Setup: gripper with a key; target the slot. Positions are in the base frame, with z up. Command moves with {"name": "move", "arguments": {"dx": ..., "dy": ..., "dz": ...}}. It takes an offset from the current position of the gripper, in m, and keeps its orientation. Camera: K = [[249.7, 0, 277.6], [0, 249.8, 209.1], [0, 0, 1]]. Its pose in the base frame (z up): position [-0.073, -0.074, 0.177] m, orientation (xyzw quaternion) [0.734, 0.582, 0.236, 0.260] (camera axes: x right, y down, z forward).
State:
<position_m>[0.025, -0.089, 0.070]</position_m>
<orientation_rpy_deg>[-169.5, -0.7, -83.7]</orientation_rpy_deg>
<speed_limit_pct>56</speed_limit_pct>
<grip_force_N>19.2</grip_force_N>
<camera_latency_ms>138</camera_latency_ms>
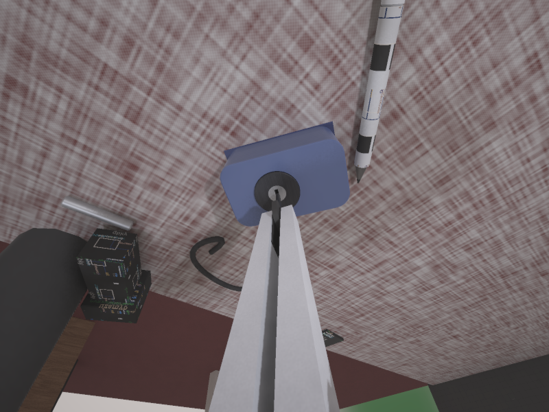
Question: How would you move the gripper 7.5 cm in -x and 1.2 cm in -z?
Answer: {"name": "move", "arguments": {"dx": -0.075, "dy": 0.000, "dz": -0.012}}
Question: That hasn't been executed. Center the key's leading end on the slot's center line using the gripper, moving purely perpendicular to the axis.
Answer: {"name": "move", "arguments": {"dx": 0.000, "dy": -0.001, "dz": 0.000}}
